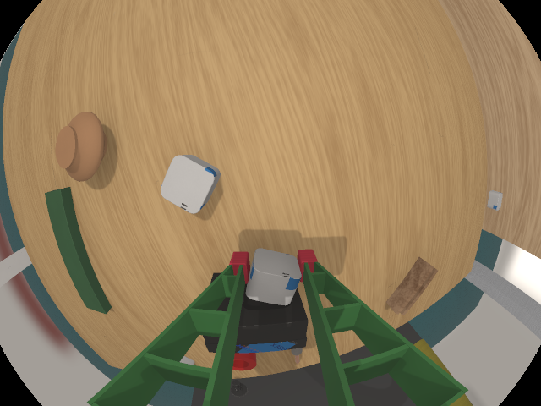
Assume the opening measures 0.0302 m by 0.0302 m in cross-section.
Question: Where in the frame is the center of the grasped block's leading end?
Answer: (268, 288)

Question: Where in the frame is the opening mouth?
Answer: (266, 292)

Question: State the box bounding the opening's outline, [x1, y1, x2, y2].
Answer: [241, 277, 294, 311]

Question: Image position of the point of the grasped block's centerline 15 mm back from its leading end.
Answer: (274, 269)

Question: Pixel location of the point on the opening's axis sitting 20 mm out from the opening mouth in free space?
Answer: (265, 267)

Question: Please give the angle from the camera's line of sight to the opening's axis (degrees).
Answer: 49

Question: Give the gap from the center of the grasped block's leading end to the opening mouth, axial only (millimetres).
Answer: 4.1

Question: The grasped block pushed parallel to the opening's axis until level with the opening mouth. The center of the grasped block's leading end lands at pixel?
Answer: (268, 293)

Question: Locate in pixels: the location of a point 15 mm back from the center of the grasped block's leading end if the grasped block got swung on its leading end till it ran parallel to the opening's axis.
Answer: (267, 269)

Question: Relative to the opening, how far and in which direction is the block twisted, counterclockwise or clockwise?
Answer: It's twisted 5° clockwise.

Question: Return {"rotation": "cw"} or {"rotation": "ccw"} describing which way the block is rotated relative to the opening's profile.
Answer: {"rotation": "cw"}

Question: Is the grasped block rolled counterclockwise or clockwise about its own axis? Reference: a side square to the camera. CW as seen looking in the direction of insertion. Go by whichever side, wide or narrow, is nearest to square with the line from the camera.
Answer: counterclockwise

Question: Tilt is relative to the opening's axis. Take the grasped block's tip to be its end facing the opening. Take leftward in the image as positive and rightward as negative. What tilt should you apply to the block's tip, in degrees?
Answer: -17°

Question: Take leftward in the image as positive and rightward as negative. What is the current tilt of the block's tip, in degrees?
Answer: 17°
